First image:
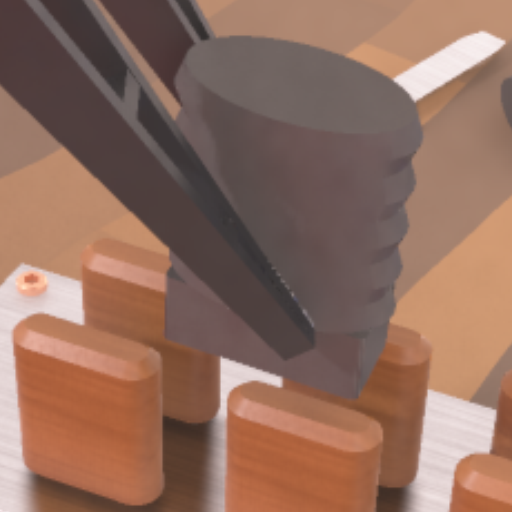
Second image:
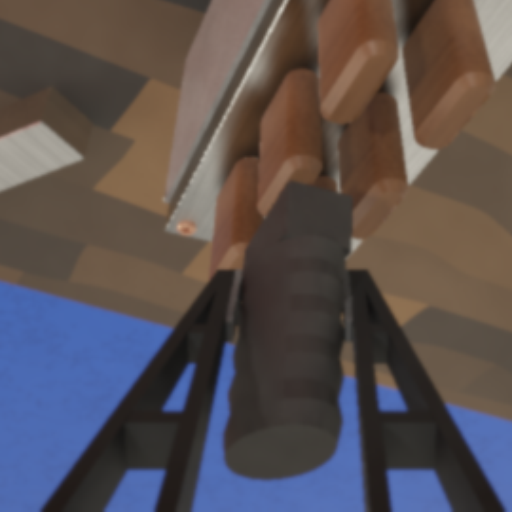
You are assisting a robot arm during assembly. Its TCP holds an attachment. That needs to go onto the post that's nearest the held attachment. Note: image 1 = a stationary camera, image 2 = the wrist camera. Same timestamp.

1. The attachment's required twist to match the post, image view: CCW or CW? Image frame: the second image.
CW

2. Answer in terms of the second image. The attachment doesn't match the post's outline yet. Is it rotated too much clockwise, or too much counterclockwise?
It's rotated too much counterclockwise.

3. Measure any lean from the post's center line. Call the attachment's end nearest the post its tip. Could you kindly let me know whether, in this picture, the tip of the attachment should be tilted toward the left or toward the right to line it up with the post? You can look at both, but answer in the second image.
The tip should be tilted toward the left.

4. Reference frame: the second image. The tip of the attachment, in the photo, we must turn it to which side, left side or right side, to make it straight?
left

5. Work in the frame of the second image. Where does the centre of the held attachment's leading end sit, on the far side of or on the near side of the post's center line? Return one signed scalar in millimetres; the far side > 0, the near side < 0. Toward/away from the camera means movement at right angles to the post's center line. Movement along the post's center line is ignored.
-4.8

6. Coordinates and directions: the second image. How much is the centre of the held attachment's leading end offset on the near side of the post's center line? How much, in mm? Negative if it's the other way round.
4.8

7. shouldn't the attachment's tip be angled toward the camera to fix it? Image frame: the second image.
no

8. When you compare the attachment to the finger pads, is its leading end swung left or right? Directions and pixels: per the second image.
Right

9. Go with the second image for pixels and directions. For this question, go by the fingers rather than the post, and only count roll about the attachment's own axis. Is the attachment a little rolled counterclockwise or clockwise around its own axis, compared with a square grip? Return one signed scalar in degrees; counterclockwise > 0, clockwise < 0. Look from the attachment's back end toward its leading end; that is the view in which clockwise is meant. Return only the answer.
-21
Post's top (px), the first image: (305, 406)
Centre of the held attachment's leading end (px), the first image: (275, 340)
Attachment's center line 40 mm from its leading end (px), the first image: (297, 119)
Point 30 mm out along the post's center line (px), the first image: (314, 246)
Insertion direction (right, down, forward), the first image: [-0.08, 0.74, 0.66]
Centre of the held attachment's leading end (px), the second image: (296, 224)
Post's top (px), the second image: (288, 195)
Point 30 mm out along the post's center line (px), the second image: (287, 317)
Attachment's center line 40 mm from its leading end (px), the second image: (281, 420)
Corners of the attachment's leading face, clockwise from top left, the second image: (289, 178), (354, 195), (302, 264), (244, 250)
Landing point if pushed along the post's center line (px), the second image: (296, 182)
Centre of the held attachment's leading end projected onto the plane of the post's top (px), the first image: (273, 397)

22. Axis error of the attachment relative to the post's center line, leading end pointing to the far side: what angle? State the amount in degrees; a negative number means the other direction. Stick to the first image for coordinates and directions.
4
